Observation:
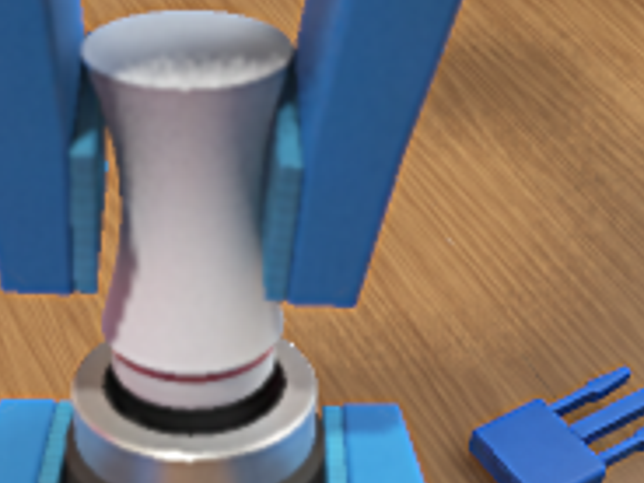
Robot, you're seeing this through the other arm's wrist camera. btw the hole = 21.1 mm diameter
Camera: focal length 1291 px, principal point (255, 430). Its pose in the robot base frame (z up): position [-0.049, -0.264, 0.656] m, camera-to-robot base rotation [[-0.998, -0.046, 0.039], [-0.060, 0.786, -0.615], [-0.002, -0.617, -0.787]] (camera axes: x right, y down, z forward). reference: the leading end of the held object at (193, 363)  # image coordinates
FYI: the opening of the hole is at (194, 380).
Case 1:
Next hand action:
It's lined up and straight, so slide it straight in.
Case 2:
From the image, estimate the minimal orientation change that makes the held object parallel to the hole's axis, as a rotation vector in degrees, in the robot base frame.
[0, 0, 0]
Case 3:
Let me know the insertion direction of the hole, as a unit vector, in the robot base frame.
[0.00, 0.25, -0.97]
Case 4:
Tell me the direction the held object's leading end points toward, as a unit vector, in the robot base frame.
[0.00, 0.25, -0.97]
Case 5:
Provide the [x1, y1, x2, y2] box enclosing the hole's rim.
[110, 334, 278, 431]
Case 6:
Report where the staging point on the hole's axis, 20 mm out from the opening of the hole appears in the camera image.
(192, 239)
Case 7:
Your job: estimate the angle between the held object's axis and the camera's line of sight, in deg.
56 deg
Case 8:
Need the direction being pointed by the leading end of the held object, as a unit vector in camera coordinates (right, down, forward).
[-0.01, 0.80, 0.61]
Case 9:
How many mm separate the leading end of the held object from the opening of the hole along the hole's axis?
3 mm
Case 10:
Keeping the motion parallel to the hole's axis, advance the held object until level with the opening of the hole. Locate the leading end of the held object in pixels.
(193, 380)
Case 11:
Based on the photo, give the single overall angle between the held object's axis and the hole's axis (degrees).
0 deg
